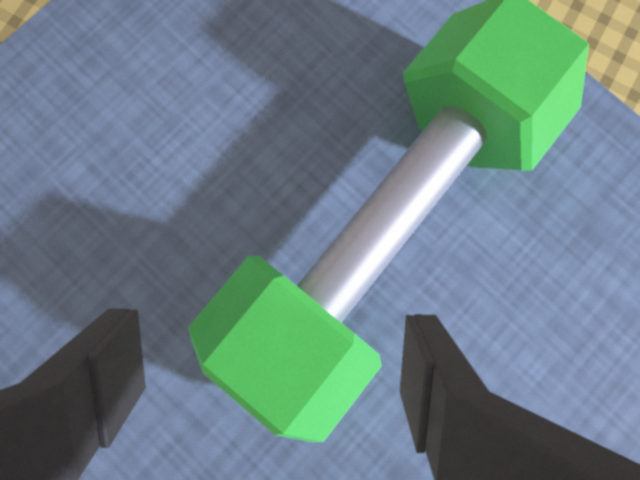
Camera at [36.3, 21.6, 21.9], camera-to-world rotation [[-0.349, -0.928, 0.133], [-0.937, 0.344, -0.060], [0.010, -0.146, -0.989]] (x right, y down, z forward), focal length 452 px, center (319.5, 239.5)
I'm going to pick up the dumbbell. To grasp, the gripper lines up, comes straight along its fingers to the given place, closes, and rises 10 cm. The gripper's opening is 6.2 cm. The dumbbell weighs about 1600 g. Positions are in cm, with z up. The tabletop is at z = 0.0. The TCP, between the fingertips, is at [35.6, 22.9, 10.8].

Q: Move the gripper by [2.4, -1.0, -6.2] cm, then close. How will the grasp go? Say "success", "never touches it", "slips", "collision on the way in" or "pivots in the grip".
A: slips
